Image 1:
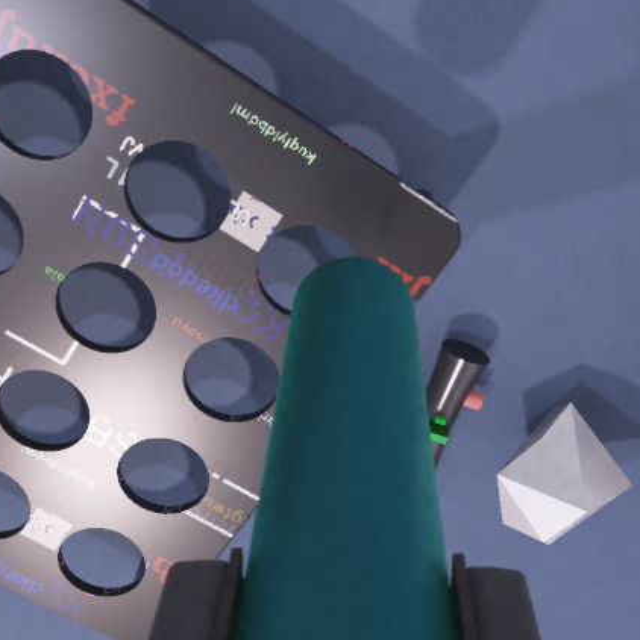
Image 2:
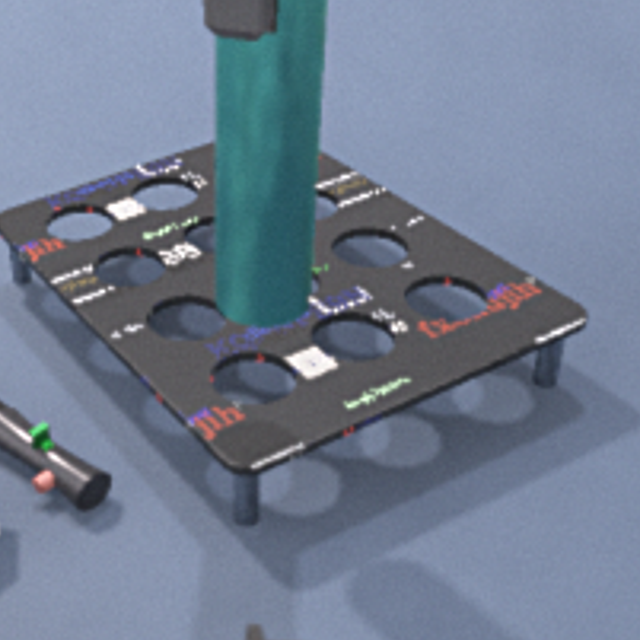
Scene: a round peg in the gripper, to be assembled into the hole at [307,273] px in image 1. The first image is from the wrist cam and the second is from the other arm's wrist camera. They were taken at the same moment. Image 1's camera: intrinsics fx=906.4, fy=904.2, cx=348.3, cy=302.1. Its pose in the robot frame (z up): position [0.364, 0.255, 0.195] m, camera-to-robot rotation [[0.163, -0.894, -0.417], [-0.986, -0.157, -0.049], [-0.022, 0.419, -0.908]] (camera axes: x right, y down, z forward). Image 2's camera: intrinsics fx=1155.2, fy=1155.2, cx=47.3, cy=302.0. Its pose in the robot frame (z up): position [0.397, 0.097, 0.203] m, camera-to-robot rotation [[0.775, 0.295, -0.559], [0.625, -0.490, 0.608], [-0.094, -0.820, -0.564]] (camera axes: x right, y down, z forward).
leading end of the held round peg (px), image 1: (353, 313)
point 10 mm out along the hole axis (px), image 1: (303, 298)
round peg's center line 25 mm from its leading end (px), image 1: (351, 406)
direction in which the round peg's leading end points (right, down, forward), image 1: [0.01, -0.41, 0.91]
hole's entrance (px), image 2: (253, 377)
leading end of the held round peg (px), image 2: (262, 299)
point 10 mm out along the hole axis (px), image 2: (253, 337)
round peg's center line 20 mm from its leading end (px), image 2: (265, 204)
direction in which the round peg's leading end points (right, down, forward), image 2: [0.08, 0.81, 0.58]
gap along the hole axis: 25.2 mm
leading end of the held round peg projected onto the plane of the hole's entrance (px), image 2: (261, 406)
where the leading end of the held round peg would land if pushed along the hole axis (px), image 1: (355, 247)
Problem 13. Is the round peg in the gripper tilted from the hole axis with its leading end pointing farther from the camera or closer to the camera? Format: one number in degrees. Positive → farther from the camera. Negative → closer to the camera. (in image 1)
1
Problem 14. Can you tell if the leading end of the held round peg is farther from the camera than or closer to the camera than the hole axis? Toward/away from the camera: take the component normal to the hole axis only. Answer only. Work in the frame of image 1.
closer
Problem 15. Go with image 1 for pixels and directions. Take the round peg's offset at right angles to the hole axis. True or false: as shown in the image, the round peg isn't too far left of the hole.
True
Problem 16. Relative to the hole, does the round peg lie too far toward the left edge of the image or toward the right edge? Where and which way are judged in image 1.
It lies too far toward the right edge.
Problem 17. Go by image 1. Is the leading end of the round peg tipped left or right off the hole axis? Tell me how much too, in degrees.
0°
